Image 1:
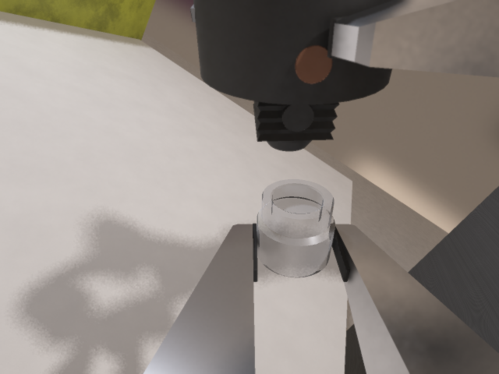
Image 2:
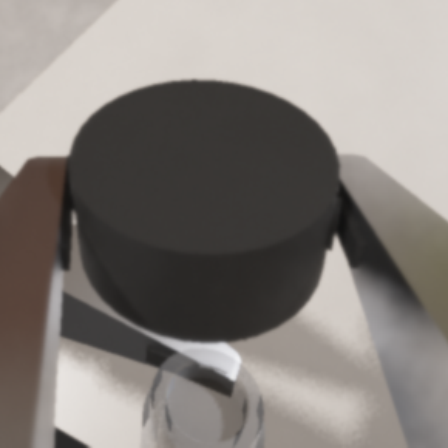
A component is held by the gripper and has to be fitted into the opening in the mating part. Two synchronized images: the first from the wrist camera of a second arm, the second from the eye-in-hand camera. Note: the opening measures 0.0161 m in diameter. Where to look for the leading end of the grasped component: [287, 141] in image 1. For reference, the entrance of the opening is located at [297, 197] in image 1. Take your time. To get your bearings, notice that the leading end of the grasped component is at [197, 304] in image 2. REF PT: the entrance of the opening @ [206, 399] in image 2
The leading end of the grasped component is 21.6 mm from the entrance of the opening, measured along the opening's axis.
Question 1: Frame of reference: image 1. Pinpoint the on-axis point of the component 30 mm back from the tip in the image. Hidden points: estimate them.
[296, 13]
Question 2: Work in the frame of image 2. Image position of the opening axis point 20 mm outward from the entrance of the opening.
[217, 342]
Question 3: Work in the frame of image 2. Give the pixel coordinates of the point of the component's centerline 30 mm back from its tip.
[199, 187]
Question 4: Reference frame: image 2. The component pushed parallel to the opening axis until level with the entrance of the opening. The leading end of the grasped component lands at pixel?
[188, 366]
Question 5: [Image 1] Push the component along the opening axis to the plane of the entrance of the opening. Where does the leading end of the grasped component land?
[283, 207]
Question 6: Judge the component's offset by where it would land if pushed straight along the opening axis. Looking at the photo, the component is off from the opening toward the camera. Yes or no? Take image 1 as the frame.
Yes
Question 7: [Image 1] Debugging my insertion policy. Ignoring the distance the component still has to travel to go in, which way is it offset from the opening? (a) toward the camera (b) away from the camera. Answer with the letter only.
a
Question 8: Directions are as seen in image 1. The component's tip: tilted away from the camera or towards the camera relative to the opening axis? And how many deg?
away, 4.4°
